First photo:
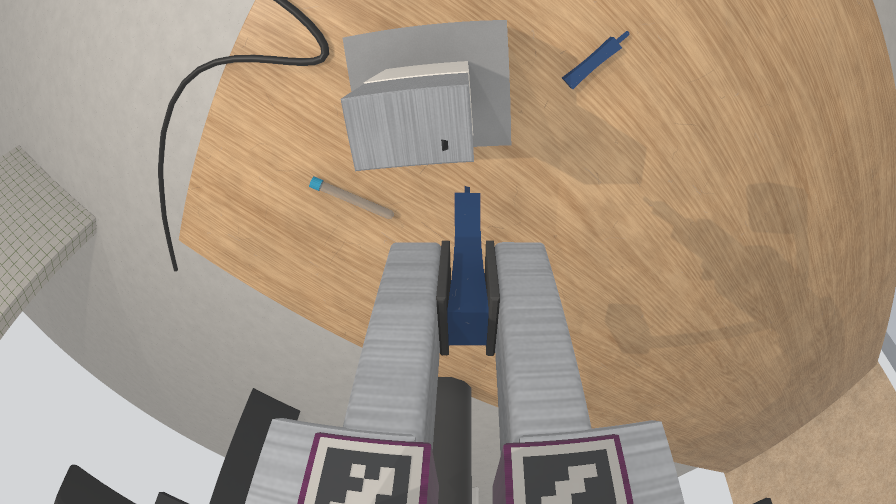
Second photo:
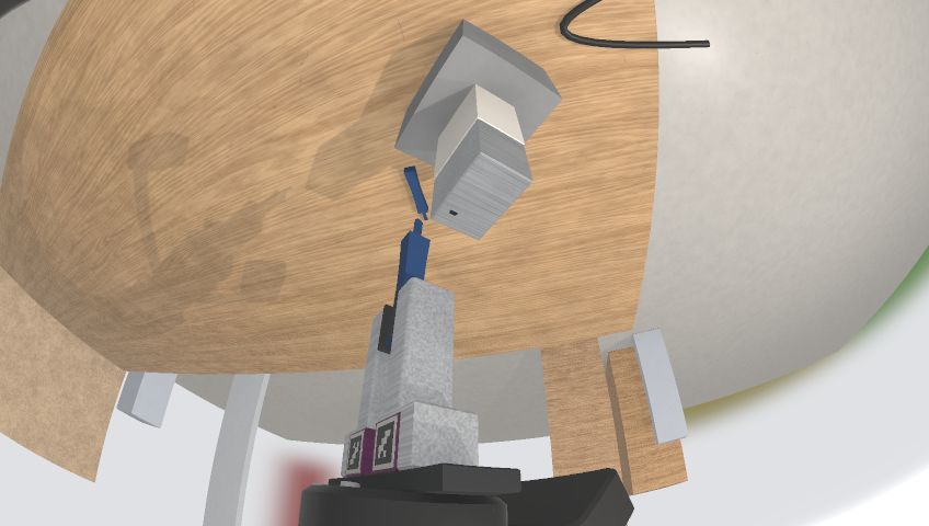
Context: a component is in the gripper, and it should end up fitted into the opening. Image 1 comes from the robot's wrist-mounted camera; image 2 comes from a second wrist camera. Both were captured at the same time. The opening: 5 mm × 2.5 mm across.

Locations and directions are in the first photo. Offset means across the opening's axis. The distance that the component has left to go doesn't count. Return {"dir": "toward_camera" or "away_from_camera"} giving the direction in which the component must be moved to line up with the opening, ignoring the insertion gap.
{"dir": "toward_camera"}
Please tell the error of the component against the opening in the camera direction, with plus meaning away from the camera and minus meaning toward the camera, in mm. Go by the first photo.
+15 mm
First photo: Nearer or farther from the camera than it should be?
farther
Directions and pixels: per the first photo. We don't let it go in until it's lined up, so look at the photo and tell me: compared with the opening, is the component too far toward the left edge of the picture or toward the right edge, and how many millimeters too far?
Toward the right edge, 9 mm
